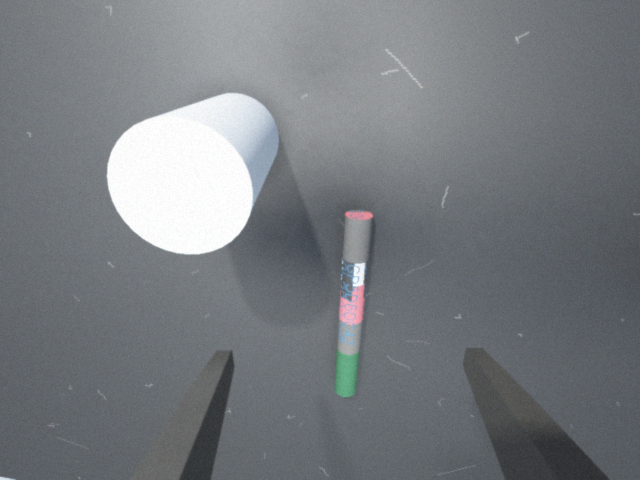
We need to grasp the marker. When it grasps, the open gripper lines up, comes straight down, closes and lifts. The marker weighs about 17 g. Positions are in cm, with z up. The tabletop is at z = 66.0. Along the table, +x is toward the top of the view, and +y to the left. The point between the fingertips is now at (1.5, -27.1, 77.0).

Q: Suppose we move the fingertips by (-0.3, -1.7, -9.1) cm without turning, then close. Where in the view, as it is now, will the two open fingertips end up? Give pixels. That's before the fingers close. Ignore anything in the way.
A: (295, 249) and (437, 248)

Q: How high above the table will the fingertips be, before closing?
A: 1.9 cm

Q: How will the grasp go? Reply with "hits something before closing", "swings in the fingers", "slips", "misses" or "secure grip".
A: misses
